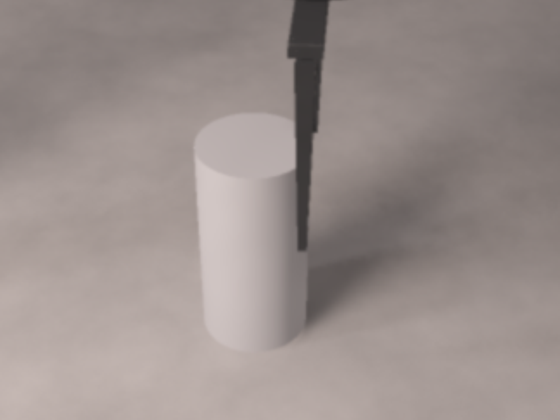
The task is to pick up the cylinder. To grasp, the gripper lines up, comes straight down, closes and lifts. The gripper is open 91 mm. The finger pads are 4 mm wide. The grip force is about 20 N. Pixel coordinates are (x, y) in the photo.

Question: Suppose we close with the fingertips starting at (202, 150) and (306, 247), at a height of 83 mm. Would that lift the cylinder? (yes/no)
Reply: yes
